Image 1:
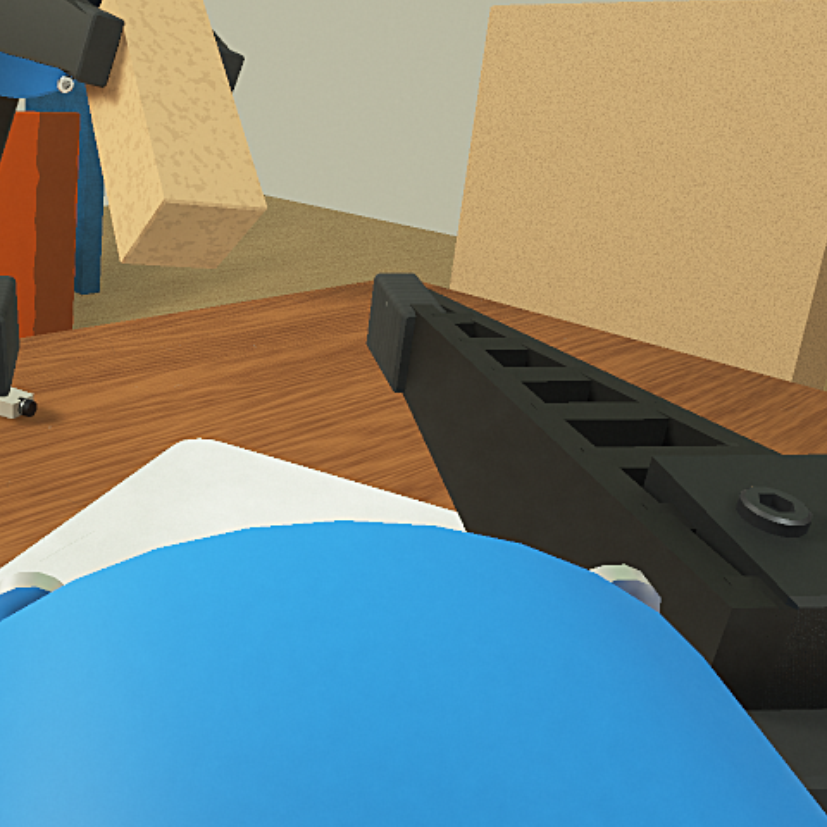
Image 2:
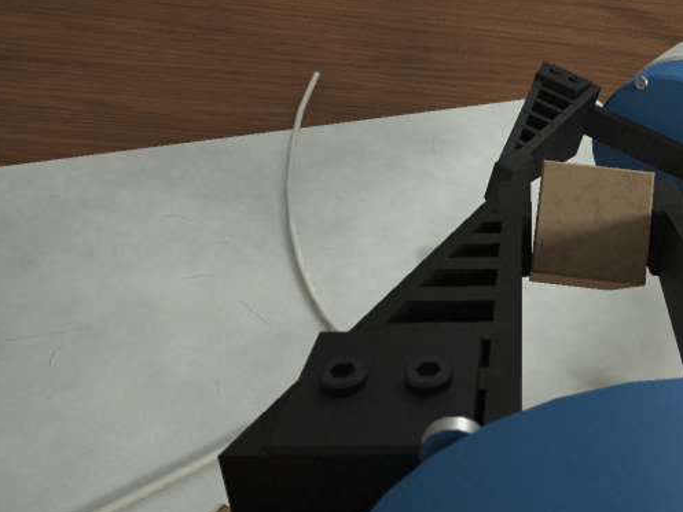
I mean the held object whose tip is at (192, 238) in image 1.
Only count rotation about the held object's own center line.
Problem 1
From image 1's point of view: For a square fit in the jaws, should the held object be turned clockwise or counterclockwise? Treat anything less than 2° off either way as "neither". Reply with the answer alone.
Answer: Clockwise
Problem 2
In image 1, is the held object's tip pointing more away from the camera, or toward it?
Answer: Toward
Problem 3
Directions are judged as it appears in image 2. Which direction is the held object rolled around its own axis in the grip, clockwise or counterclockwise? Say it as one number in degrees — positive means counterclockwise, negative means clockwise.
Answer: -7
